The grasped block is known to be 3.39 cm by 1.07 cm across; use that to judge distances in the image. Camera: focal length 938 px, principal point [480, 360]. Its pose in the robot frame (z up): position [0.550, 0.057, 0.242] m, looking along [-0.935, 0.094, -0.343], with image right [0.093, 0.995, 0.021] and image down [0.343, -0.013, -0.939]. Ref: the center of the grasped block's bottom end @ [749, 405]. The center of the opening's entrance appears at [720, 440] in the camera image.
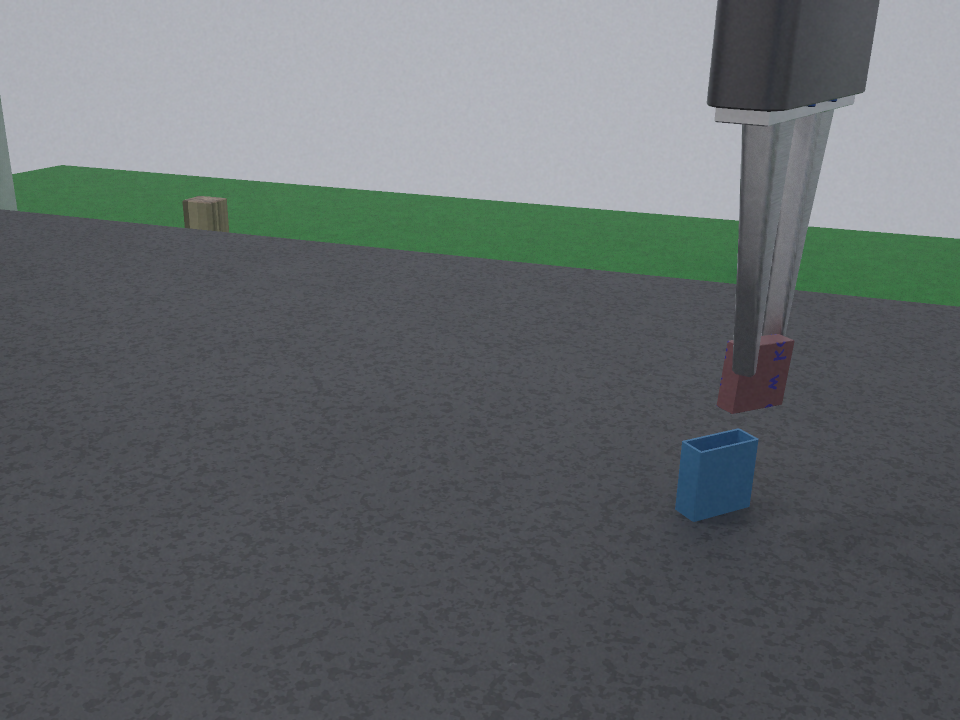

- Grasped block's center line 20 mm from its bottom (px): [756, 367]
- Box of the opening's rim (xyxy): [685, 429, 755, 451]
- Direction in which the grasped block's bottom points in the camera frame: [-0.07, 0.94, 0.34]
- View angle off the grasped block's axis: 70°
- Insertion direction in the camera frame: [-0.02, 0.94, 0.34]
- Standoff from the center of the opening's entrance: 26.3 mm
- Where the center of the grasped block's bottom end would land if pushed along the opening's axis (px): [743, 453]
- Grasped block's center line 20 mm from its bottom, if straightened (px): [754, 367]
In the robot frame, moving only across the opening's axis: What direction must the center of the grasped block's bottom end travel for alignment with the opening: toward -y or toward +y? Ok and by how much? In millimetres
6.1 mm -y
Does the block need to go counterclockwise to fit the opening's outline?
No
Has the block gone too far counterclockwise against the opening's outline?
Yes
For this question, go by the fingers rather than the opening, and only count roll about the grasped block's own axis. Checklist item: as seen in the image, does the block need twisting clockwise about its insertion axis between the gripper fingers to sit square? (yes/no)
No
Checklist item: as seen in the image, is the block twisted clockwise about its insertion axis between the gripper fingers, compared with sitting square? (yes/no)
Yes
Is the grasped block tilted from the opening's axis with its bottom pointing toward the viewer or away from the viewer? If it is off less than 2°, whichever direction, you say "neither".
neither
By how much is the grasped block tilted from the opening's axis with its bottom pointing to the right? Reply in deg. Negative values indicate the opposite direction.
-3
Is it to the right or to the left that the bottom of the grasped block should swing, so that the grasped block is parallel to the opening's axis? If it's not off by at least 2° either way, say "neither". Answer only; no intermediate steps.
Right
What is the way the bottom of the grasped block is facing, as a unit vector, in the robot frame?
[0.00, -0.05, -1.00]
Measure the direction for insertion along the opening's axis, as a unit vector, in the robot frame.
[0.00, 0.00, -1.00]
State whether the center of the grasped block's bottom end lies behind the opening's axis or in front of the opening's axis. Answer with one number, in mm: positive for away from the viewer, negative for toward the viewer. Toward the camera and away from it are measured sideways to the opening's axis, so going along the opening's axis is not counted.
-13.0
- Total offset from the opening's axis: 17.6 mm
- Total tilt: 3°
